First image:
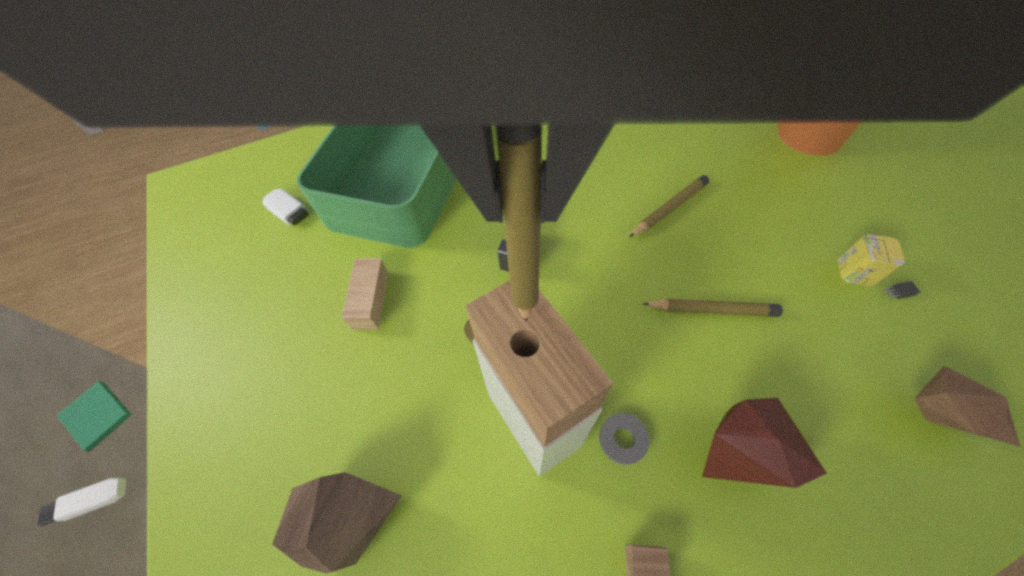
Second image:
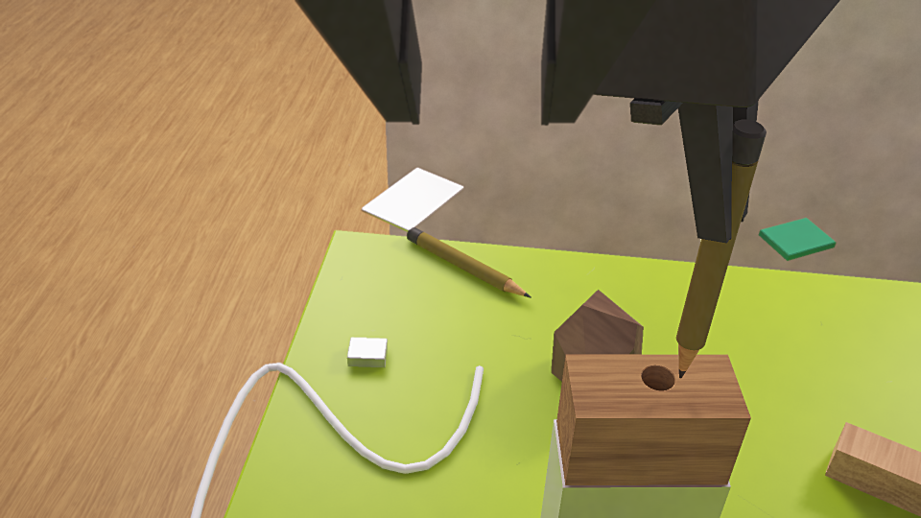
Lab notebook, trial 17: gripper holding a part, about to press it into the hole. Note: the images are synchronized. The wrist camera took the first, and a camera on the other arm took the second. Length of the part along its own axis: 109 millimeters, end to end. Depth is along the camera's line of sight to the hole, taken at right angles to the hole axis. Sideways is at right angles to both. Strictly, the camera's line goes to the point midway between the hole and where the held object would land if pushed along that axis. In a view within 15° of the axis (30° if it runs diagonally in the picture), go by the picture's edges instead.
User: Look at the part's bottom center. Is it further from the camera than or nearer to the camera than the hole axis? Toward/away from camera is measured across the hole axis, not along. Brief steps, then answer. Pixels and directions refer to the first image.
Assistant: The first image: bottom at [526, 320], hole at [525, 342]
The second image: bottom at [680, 377], hole at [658, 377]
Let g be the gap along the axis, d the offset away from the first image's camera, and s the offset to the right in the first image
s ≈ 0.5 mm
In the first image it looks 9.6 mm out along the axis: 0.39 g + 0.92 d = 9.6
In the second image it looks 2.3 mm out along the axis: 0.71 g - 0.14 d - 0.69 s = 2.3
Solving: g = 5.3 mm, d = 8.2 mm
So: further

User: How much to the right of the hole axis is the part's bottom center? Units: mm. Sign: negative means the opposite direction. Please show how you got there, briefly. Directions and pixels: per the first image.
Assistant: Bottom at [526, 320], hole at [525, 342]
Gap along the axis ≈ 5.4 mm
Pushed straight in, it lands at [526, 325]
Its miss has a component of 1.2 px to the right
Scale that way ≈ 2.29 px/mm
Offset = 1.2 / 2.29 = 0.5 mm
So: 0.5

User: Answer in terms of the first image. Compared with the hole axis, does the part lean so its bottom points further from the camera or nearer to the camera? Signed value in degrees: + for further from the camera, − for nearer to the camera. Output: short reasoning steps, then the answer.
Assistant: If it were straight, the part would be seen about 26° from end-on
It's seen about 26° from end-on
Its tail end leans 26 - 26 = 0°
So: 0
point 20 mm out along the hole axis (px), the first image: [524, 322]
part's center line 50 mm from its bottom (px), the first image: [523, 252]
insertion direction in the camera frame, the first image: [0.04, 0.51, 0.86]
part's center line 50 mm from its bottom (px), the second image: [708, 276]
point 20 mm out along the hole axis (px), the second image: [667, 340]
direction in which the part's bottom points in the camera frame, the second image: [-0.03, 0.78, 0.63]
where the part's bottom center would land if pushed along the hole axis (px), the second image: [678, 387]
